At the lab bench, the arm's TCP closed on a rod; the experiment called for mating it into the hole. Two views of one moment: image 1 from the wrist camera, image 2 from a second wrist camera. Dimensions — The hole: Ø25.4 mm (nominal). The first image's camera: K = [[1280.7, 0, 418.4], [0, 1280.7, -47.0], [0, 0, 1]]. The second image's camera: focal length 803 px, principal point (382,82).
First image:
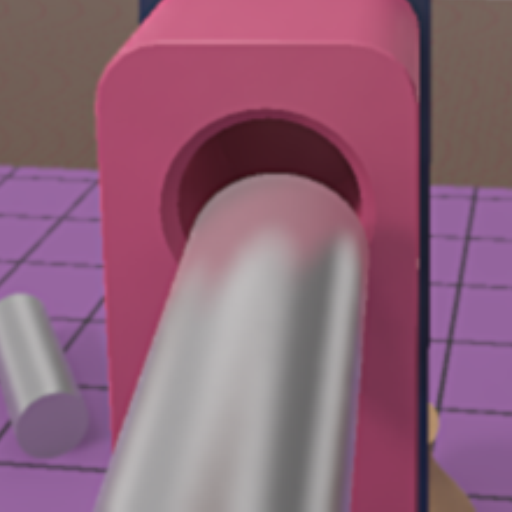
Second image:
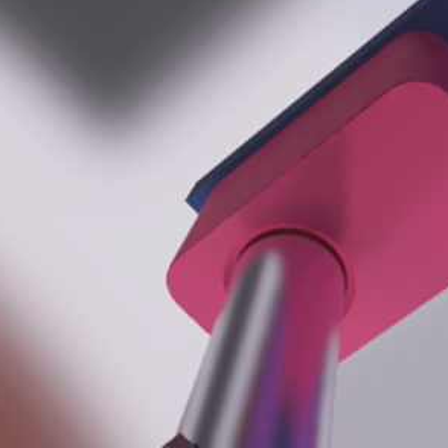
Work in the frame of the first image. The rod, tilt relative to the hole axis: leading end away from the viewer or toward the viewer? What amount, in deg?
Toward, 4 degrees

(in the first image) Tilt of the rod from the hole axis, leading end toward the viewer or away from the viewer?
Toward

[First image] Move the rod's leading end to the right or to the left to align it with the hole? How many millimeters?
Left, 3.0 mm

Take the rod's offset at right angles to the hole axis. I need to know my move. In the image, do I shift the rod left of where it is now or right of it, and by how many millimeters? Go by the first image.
Left of it, 3.0 mm

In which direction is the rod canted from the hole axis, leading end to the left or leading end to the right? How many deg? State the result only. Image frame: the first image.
Left, 1 degree

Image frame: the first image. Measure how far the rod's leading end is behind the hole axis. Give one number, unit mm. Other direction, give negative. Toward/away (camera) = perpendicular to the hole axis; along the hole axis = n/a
+2.6
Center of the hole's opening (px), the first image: (268,211)
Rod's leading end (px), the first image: (279,256)
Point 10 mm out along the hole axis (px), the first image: (258,242)
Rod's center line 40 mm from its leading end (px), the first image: (237,455)
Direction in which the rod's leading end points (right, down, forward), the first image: [0.00, -0.27, 0.96]
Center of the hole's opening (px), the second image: (289,283)
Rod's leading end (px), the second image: (288,285)
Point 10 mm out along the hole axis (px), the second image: (281,310)
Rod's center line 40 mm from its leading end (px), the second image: (260,413)
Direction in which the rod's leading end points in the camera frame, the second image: [0.00, -0.27, 0.96]
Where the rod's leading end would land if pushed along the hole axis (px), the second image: (293,268)
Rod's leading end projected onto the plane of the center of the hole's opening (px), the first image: (284,234)
